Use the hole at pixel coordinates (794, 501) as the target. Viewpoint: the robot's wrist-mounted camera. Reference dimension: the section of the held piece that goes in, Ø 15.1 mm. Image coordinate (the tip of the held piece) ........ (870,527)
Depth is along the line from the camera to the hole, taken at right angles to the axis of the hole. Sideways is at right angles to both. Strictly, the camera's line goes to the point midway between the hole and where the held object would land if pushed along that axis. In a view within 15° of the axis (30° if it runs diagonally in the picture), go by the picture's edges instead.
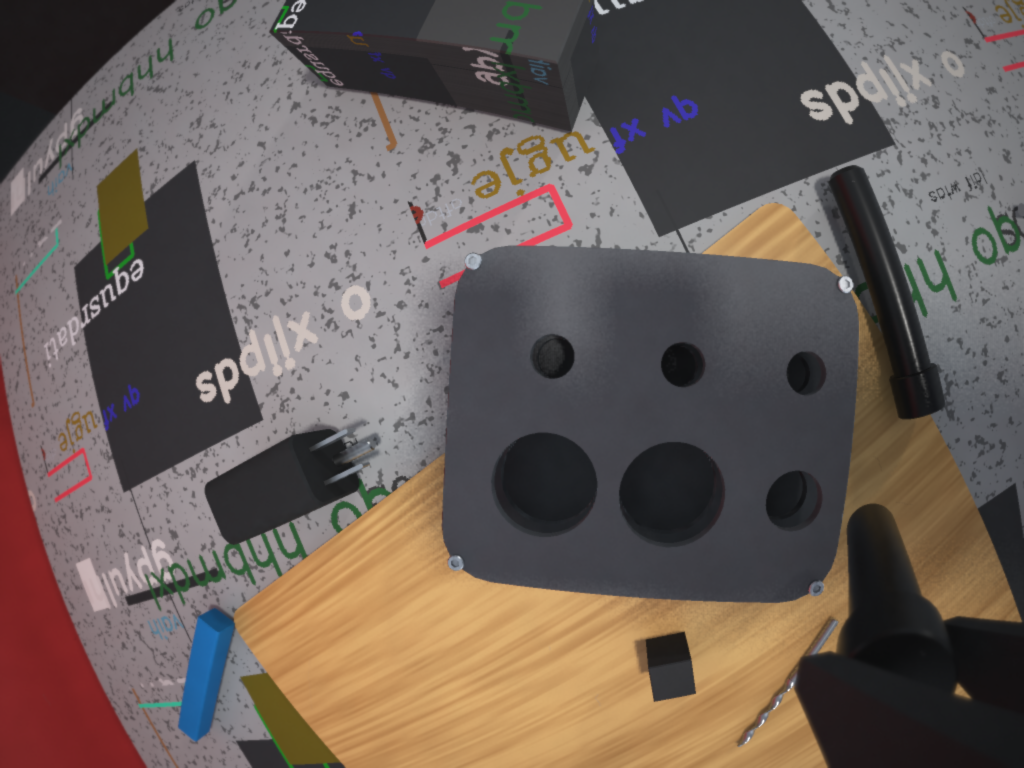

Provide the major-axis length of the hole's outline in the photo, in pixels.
63 px
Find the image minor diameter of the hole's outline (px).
54 px
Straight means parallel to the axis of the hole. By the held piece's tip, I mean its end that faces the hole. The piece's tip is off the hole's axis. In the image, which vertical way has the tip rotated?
Up
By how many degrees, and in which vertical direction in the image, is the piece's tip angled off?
12° up
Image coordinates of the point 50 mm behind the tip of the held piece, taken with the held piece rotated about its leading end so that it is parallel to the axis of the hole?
(964,584)
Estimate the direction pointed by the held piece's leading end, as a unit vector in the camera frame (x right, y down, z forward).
[0.56, -0.01, 0.83]
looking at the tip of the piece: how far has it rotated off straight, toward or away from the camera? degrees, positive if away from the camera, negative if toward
+20°
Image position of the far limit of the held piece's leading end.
(884,537)
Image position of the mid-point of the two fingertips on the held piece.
(881,650)
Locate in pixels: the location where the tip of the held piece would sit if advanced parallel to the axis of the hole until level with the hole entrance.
(854,517)
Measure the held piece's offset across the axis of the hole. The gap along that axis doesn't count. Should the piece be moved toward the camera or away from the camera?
toward the camera
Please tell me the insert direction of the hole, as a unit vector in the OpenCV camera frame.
[0.19, 0.00, 0.98]
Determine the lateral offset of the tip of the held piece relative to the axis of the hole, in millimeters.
22.2 mm
